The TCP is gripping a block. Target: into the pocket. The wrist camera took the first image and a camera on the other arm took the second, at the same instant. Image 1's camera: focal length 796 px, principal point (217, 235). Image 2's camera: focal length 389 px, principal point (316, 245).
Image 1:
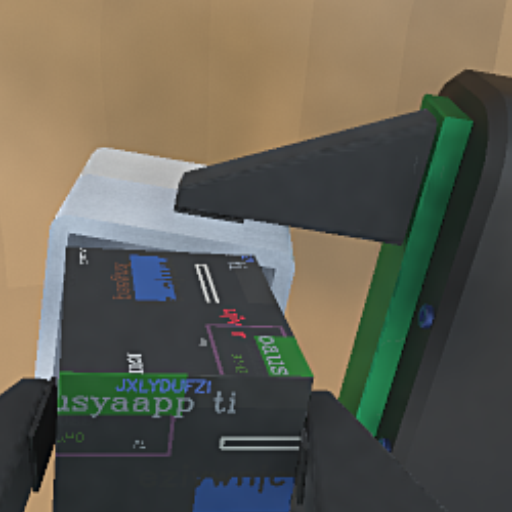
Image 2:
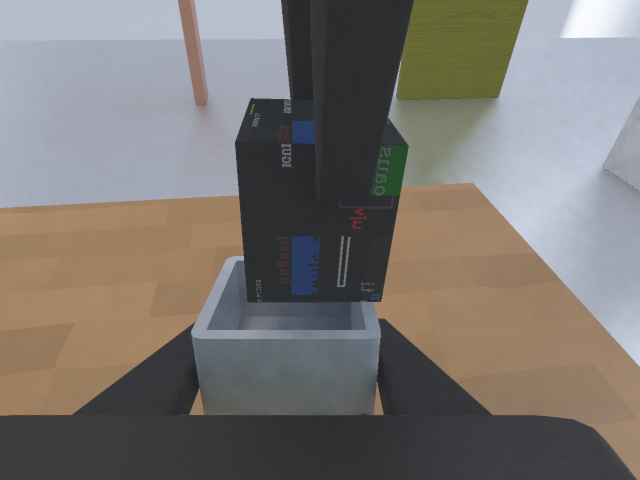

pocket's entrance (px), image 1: (157, 340)
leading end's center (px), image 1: (153, 334)
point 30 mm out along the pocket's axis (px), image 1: (141, 426)
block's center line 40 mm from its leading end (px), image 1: (175, 462)
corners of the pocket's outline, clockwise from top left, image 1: (68, 232), (275, 268), (237, 437), (49, 406)
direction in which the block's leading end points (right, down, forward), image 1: [-0.15, -0.38, 0.91]
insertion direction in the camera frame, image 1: [0.03, -0.39, 0.92]
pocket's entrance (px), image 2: (291, 289)
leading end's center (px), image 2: (312, 263)
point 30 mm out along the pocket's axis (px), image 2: (288, 197)
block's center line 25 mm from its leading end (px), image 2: (315, 189)
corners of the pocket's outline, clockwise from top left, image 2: (236, 260), (352, 260), (366, 329), (206, 329)
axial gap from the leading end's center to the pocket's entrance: 9 mm
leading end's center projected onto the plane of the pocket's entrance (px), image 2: (312, 288)
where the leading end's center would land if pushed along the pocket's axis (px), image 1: (158, 312)
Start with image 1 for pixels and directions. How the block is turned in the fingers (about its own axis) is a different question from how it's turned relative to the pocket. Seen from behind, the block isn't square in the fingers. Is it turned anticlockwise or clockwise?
clockwise
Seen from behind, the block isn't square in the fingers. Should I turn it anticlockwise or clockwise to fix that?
anticlockwise
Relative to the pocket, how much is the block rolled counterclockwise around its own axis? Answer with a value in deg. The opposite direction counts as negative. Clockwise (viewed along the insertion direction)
3
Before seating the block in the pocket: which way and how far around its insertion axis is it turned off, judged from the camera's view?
counterclockwise 3°
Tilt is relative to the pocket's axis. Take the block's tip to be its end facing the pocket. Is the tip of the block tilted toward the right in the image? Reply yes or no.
no
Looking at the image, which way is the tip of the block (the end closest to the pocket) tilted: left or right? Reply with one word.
left
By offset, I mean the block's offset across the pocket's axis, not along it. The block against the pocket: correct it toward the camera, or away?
away
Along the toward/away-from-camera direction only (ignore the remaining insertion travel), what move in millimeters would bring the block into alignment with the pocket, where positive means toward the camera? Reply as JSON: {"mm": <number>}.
{"mm": -7}
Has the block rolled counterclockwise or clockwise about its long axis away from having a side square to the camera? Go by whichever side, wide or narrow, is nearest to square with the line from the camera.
clockwise
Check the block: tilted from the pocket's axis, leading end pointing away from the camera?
yes
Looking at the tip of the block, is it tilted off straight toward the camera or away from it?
Away
